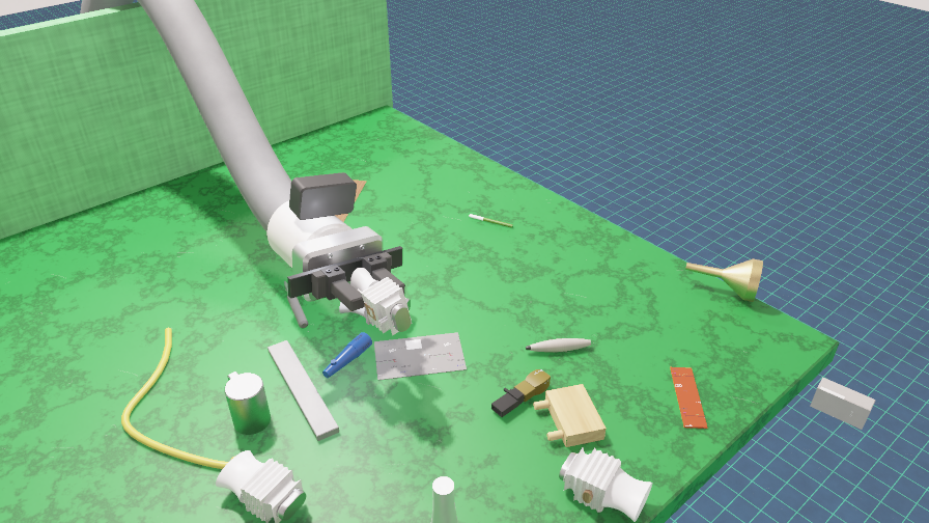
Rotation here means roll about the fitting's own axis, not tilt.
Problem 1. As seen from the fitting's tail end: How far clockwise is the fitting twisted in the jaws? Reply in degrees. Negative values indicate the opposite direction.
+16
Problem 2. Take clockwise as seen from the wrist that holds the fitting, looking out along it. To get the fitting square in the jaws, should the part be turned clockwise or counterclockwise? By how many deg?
Counterclockwise, 16 degrees
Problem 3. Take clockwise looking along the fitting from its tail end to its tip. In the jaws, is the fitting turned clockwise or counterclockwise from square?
Clockwise
